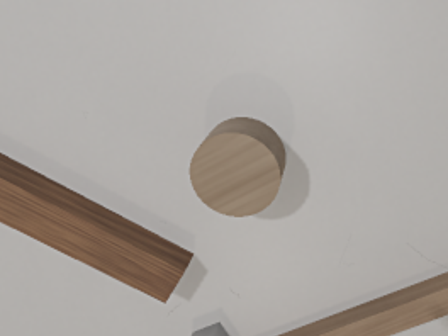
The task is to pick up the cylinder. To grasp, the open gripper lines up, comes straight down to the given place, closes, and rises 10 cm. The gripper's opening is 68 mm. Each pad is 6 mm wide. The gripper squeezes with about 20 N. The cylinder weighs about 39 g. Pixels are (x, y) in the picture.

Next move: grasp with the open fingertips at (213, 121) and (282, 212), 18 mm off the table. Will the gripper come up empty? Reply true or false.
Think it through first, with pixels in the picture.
Way in: clear.
The fingers overlap it by 14 mm from their tips.
Width at the pads: 50 mm
Once gripped, the pads press on it head-on.
Weight: about 39 g
Center of mass: (240, 166), 4 mm horizontally from the middle of where it's gripped
The pads can hold that.
Answer: false
